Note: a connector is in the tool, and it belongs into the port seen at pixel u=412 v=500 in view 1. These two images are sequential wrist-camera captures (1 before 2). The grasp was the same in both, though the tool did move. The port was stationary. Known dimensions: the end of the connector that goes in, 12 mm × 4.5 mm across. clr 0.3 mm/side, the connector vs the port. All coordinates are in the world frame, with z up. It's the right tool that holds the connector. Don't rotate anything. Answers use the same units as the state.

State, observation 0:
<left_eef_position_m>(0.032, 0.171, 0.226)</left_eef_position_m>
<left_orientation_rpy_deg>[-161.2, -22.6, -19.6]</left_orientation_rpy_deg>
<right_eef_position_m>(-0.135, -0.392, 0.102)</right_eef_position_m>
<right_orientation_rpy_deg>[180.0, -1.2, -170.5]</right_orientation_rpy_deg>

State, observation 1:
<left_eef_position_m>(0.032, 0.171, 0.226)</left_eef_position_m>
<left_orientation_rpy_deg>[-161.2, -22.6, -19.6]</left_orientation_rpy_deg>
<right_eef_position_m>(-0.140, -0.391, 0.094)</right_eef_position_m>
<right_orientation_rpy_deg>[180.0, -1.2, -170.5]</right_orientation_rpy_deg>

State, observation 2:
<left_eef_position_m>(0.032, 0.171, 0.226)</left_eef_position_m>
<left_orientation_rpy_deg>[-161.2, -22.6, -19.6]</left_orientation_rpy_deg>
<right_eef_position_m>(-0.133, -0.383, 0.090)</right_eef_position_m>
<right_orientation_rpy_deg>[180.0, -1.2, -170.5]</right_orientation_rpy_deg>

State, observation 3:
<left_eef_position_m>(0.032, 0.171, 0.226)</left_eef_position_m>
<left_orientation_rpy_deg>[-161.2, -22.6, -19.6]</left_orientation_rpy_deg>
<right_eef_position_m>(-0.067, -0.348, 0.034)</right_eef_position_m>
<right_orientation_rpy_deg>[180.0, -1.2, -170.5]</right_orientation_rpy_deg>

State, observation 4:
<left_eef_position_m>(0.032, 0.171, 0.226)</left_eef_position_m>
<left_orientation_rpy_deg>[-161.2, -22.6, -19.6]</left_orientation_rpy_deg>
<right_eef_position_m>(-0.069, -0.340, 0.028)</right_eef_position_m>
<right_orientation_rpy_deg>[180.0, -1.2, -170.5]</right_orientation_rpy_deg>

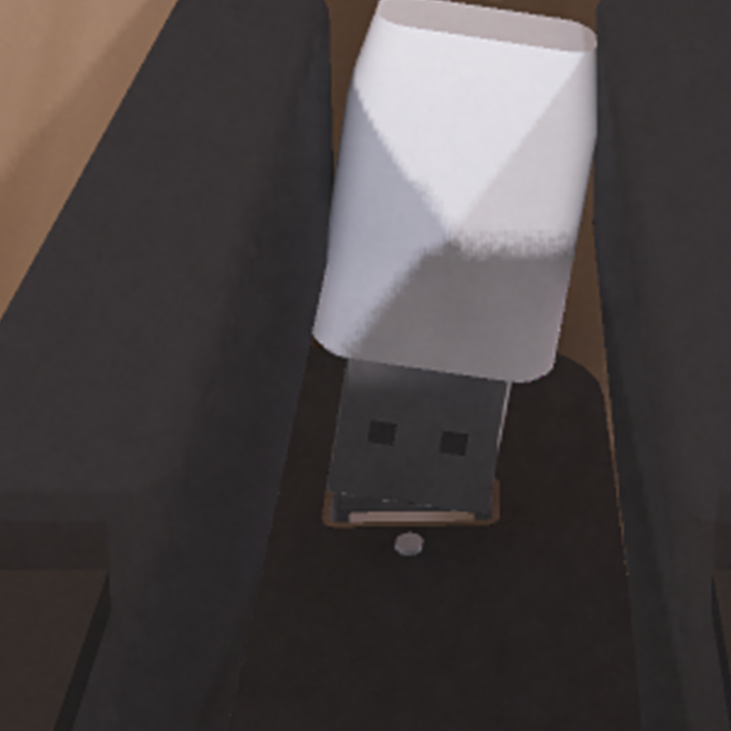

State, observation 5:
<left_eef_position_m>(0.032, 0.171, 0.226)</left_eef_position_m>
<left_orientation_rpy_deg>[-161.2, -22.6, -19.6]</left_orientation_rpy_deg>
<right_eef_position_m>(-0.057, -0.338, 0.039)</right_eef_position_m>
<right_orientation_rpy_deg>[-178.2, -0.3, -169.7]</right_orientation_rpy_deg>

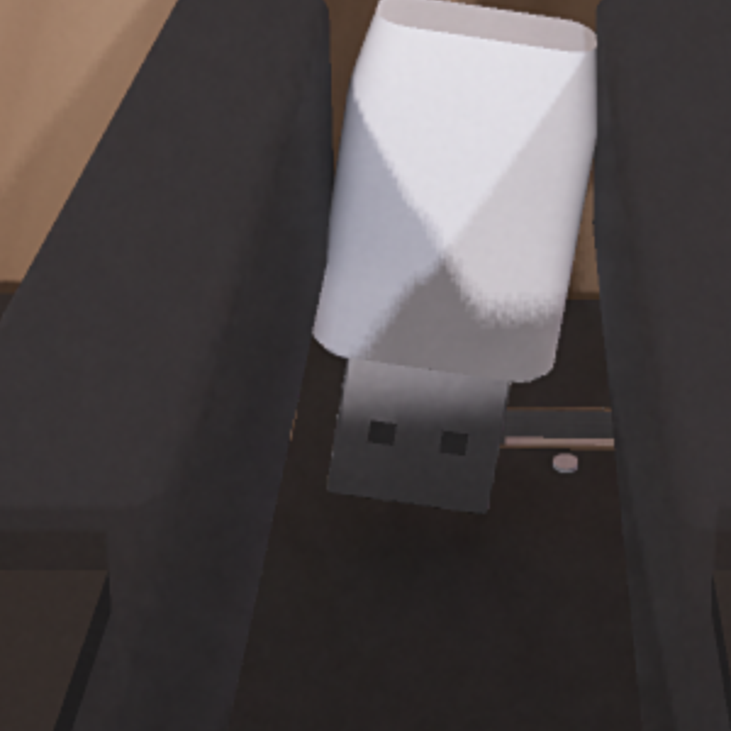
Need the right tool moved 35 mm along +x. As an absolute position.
(-0.022, -0.338, 0.039)

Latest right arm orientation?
[-178.2, -0.3, -169.7]
